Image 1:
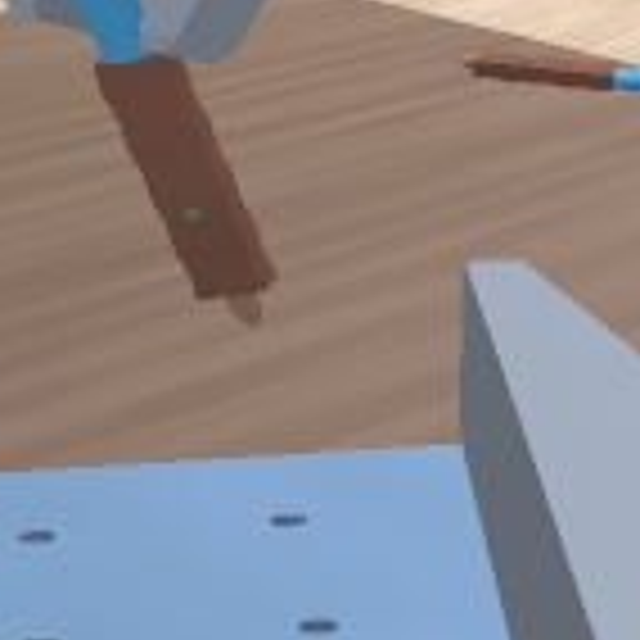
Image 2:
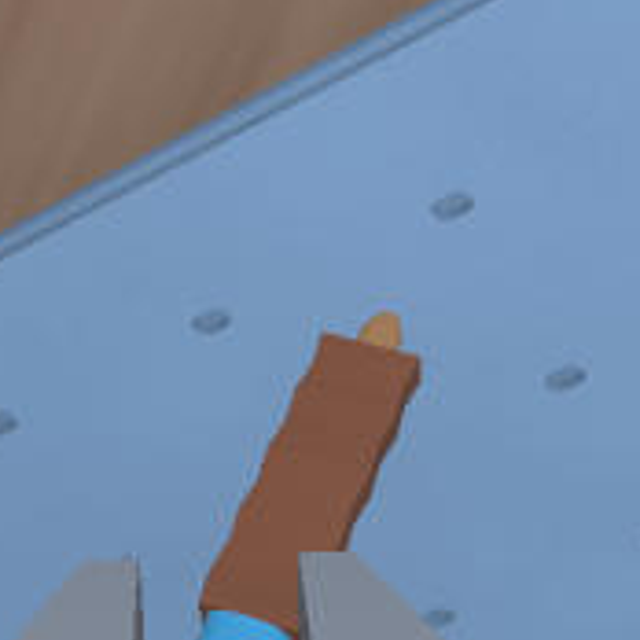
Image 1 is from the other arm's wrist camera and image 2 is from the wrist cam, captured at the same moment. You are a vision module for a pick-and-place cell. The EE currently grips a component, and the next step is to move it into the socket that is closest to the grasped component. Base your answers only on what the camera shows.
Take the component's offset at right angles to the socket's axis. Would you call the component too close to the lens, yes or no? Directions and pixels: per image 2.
Yes
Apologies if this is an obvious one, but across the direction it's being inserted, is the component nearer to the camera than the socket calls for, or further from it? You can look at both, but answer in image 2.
nearer
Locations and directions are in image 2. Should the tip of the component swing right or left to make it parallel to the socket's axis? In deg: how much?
Left, 15.4°
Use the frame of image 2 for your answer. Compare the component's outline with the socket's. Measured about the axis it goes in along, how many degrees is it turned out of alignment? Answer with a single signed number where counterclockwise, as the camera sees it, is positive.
-32.2 degrees
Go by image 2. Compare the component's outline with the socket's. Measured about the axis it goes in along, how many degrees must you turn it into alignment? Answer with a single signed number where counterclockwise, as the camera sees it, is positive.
+32.2 degrees
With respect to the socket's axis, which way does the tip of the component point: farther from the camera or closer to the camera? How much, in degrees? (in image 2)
Closer, 15.7°
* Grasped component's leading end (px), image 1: x=253, y=323
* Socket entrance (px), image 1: x=287, y=520
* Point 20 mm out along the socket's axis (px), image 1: x=285, y=350
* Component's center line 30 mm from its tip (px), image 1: x=144, y=80
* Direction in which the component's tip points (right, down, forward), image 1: [0.38, 0.82, 0.42]
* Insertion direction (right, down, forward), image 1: [0.02, 0.93, 0.35]
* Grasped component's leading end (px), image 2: x=389, y=316
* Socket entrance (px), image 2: x=452, y=205
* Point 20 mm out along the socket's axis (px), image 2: x=444, y=329
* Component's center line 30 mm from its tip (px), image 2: x=262, y=596
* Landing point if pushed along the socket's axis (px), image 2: x=402, y=184
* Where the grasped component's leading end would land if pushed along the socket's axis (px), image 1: x=257, y=504
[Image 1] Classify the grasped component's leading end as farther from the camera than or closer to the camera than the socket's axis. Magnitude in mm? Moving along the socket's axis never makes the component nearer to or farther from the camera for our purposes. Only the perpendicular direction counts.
Farther, 4.0 mm
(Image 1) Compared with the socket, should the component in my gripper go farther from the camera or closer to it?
It should go closer to the camera.
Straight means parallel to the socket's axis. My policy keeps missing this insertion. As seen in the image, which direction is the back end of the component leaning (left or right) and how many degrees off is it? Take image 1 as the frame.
Left, 20.8 degrees
